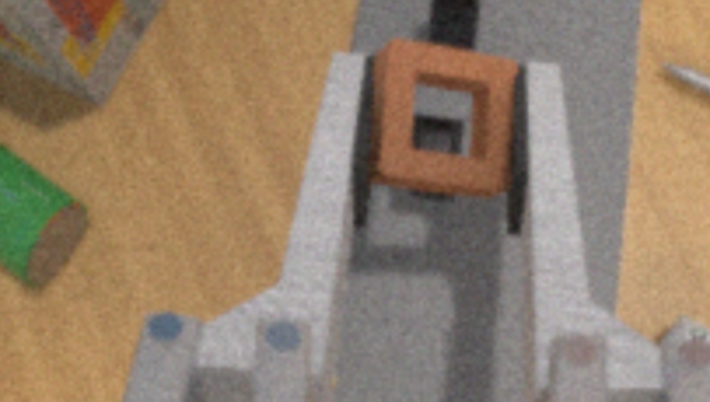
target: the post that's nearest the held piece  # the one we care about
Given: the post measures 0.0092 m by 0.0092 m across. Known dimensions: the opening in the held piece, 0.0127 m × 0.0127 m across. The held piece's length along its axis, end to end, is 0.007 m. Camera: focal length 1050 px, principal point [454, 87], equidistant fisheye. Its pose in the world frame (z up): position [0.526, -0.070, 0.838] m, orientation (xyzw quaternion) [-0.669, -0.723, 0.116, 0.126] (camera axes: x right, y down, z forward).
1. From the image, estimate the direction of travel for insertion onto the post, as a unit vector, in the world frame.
[0.00, 0.00, -1.00]
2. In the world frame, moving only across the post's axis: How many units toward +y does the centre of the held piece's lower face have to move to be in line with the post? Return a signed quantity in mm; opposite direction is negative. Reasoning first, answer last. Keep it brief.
Move to the right ≈ 0.3 mm, along [-0.05, 1.00, 0.00]
Move away from the viewer ≈ 2.7 mm, along [-1.00, -0.05, 0.00]
y: 0.3 × 1.0 + 2.7 × -0.05 = 0.2 mm
Answer: +0.2
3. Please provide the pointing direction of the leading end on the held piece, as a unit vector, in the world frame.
[-0.04, -0.35, -0.94]
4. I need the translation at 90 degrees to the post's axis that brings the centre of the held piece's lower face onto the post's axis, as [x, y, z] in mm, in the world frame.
[-2.7, 0.2, 0.0]
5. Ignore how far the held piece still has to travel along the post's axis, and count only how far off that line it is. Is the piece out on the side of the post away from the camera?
No
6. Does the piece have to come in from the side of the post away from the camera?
No
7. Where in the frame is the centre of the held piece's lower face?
[434, 125]
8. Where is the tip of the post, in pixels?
[436, 137]
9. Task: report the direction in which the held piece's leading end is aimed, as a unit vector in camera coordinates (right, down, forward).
[-0.37, 0.25, 0.89]
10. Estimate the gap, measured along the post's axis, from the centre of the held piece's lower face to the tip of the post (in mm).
15.6
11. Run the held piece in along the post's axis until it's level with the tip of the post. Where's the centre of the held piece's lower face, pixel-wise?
[433, 152]
